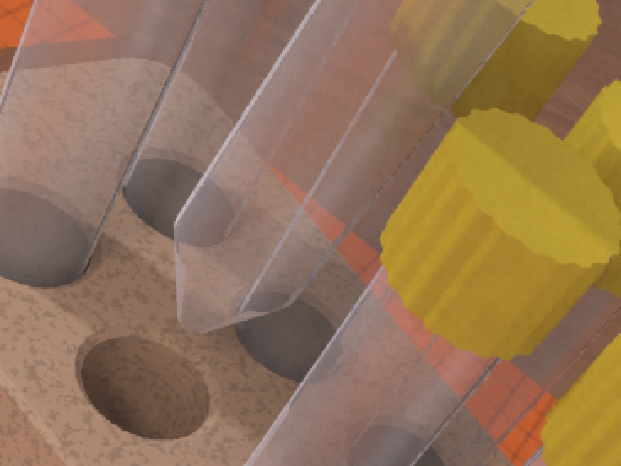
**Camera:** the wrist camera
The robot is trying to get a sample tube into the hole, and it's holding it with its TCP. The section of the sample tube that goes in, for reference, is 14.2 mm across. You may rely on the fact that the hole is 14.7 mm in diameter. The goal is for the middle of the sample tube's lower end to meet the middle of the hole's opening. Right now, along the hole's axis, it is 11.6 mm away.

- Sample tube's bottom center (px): [193, 320]
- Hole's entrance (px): [150, 382]
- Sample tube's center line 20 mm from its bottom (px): [270, 213]
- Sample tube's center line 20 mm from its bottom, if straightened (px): [262, 198]
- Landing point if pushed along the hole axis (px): [158, 381]
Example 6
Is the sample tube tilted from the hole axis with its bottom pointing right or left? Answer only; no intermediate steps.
Left
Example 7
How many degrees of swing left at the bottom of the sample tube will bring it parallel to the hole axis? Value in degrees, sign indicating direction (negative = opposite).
-4
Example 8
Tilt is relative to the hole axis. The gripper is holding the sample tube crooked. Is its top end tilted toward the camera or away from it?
toward
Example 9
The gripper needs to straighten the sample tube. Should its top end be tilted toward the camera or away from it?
away
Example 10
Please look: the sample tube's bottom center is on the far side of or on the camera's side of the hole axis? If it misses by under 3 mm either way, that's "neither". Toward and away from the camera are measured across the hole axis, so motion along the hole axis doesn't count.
neither
